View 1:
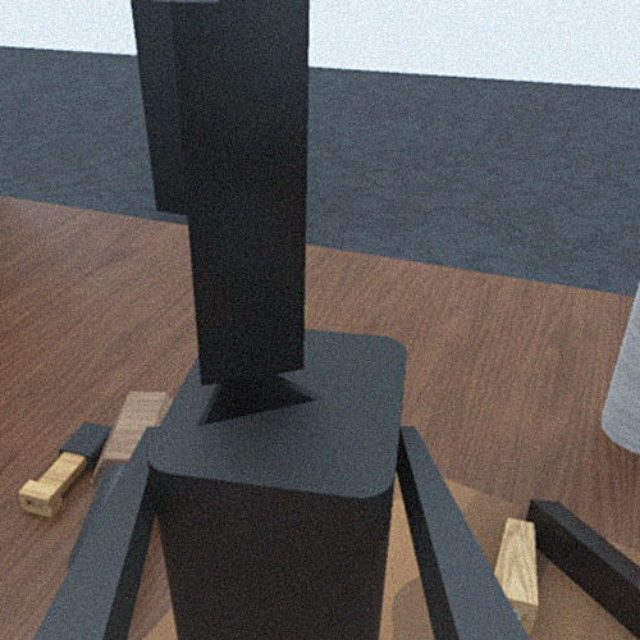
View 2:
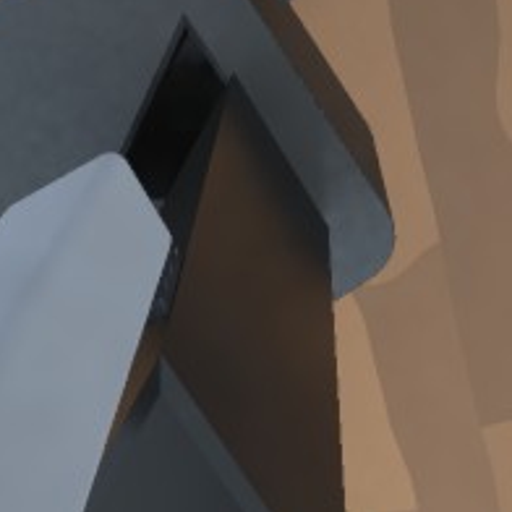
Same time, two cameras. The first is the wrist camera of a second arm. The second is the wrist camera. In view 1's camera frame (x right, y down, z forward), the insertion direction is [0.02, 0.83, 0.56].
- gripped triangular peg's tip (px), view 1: [246, 364]
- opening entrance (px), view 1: [251, 390]
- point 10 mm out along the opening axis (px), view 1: [249, 357]
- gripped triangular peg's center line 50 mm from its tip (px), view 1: [239, 171]
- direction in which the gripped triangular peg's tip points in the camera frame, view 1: [0.00, 0.84, 0.55]
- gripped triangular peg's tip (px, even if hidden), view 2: [237, 175]
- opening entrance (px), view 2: [194, 143]
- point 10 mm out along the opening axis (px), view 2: [189, 157]
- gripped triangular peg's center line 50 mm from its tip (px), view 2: [218, 284]
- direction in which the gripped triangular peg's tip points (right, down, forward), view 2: [0.00, -0.38, 0.93]
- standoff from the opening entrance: 2.9 mm
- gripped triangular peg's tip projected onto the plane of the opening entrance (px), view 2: [238, 170]
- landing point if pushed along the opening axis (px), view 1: [246, 373]
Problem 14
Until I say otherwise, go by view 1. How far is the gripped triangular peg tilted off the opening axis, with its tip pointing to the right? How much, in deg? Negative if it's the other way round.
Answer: -1
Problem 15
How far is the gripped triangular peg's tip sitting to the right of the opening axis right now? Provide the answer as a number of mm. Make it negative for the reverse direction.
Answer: -1.0
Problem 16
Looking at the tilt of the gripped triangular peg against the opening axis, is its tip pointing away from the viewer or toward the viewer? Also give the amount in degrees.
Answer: toward, 1°
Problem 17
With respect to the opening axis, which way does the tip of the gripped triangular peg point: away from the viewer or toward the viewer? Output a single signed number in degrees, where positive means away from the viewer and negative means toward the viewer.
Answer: -1
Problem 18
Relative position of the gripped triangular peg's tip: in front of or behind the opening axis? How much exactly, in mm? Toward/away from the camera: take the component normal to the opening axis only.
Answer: behind, 7.4 mm
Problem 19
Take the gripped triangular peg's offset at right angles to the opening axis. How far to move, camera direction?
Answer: 7.4 mm toward the camera.
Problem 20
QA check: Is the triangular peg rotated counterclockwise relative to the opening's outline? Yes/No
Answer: No
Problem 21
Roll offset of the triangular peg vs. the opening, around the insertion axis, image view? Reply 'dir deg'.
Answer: cw 2
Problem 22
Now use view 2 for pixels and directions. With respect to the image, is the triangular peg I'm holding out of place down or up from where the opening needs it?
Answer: down
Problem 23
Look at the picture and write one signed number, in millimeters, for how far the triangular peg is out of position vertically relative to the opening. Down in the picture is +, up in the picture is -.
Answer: +4.1 mm
